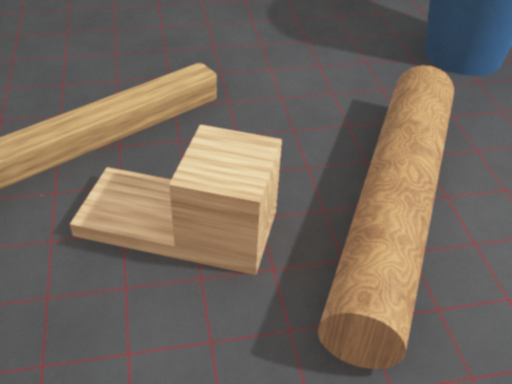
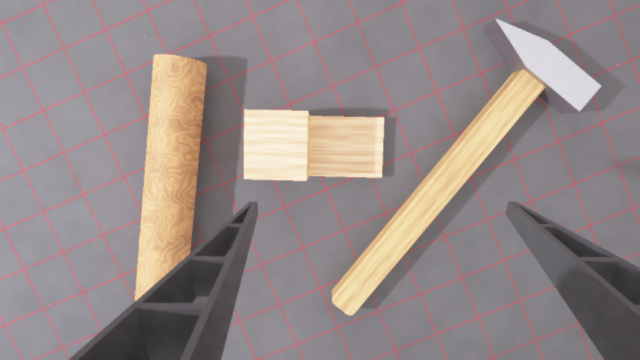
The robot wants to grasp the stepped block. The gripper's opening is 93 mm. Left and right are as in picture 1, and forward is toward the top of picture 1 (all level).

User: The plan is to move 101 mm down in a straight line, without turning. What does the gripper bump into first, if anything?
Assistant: Nothing
